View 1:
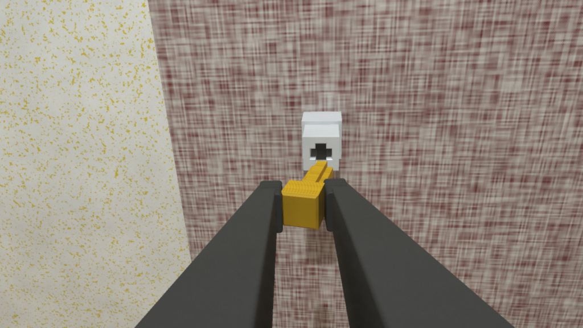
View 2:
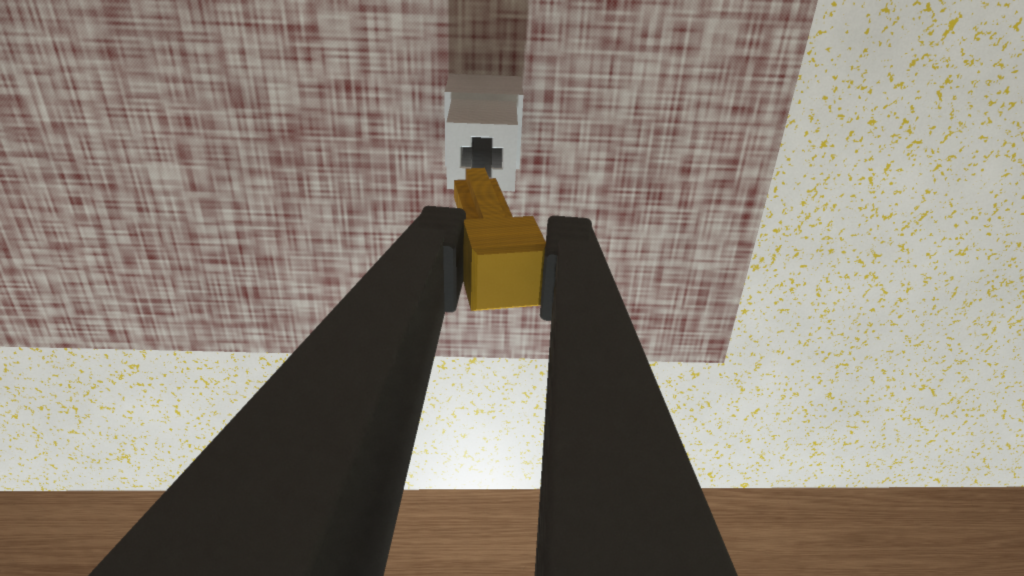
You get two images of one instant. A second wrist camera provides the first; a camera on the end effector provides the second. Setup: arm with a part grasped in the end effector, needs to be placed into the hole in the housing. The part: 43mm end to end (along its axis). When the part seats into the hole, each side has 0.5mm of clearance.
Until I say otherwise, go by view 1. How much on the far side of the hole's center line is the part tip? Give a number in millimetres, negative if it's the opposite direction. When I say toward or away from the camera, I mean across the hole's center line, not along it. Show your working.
View 1: tip at (322, 170), hole at (320, 153)
View 2: tip at (474, 186), hole at (481, 157)
Let g be the gap along the axis, d the offset away from view 1's camera, and s the offset to the right in view 1
s ≈ 1.3 mm
In view 1 it looks 7.9 mm out along the axis: 0.36 g + 0.93 d - 0.01 s = 7.9
In view 2 it looks 7.1 mm out along the axis: 0.36 g - 0.93 d - 0.01 s = 7.1
Solving: g = 20.9 mm, d = 0.4 mm
Answer: +0.4
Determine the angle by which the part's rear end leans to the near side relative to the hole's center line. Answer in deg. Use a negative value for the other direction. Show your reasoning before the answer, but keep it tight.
Tip at (322, 170)
30 mm back along its center line: (307, 197)
If it were straight, that would be at (321, 199)
The difference has a component of 1.5 px to the near side
At about 2.15 px/mm, that's 1.5 / 2.15 = 0.7 mm
Its rear end leans asin(0.7 / 30) = 1° that way, so its tip points to the far side
Answer: +1
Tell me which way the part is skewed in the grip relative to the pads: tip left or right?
right
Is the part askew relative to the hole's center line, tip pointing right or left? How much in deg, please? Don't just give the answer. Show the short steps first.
Tip at (322, 170)
30 mm back along its center line: (307, 197)
If it were straight, that would be at (321, 199)
The difference has a component of 13.9 px left
At about 2.43 px/mm, that's 13.9 / 2.43 = 5.7 mm
Its rear end leans asin(5.7 / 30) = 11° that way, so its tip points right
Answer: right, 11 degrees
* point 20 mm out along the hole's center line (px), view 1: (320, 168)
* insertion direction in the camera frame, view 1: [0.09, -0.39, 0.92]
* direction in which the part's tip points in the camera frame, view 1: [0.28, -0.35, 0.89]
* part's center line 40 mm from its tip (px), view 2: (505, 271)
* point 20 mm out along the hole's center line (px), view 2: (479, 186)
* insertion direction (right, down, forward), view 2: [-0.01, -0.53, 0.85]
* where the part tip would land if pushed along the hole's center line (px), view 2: (476, 156)
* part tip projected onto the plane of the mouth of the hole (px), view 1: (323, 154)
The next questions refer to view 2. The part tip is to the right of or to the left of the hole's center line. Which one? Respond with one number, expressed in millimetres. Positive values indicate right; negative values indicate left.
-1.3
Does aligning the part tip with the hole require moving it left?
no
